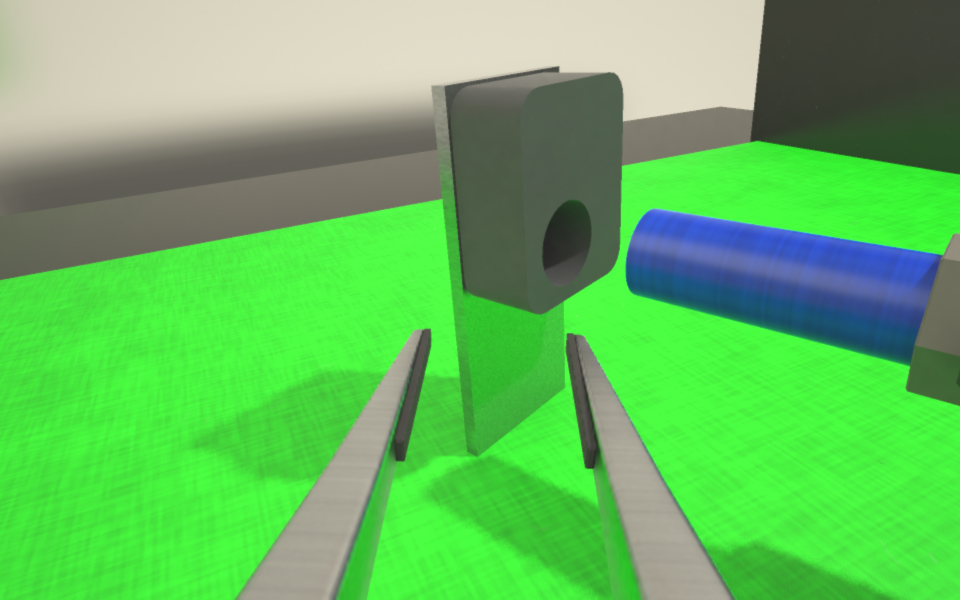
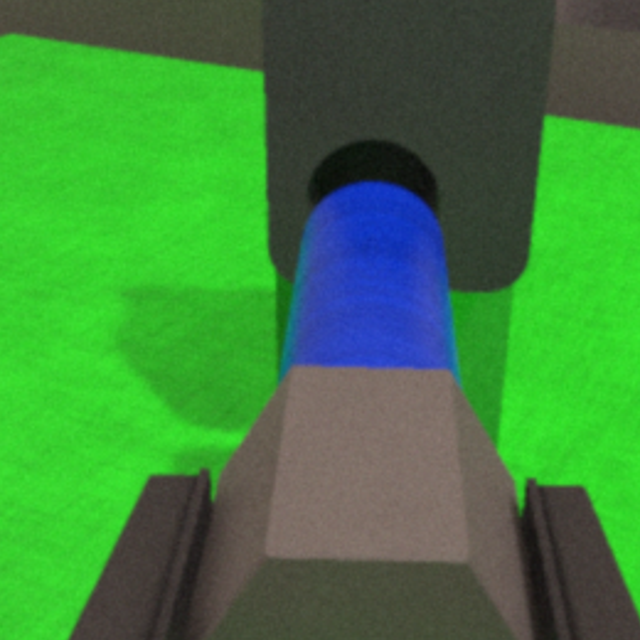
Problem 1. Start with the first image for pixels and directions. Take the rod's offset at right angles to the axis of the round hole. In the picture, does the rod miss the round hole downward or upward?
It misses upward in the picture.
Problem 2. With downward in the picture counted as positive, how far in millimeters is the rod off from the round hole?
-2.1 mm
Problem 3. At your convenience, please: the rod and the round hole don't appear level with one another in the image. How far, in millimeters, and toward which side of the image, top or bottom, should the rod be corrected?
Toward the bottom, 2.1 mm
